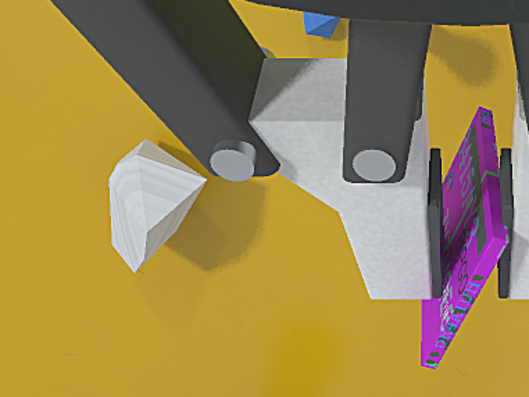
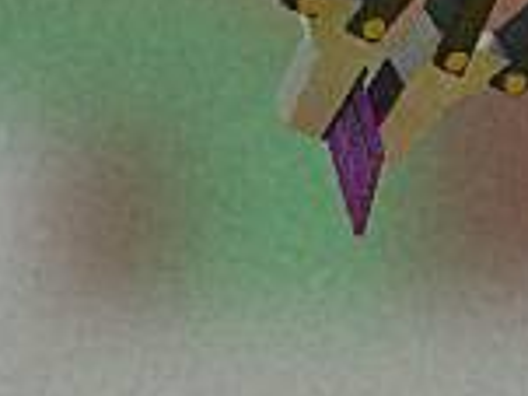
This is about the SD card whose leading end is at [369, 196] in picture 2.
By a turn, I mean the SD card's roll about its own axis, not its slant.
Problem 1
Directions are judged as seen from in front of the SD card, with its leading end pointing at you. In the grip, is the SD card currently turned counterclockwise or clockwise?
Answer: counterclockwise

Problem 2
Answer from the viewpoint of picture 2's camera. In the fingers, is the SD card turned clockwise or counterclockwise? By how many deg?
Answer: 23° counterclockwise

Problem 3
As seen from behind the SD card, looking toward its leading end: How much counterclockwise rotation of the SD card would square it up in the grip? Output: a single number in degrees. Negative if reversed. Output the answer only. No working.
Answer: 23

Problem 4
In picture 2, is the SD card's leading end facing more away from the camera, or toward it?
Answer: toward

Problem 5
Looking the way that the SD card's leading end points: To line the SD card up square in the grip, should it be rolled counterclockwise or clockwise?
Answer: counterclockwise
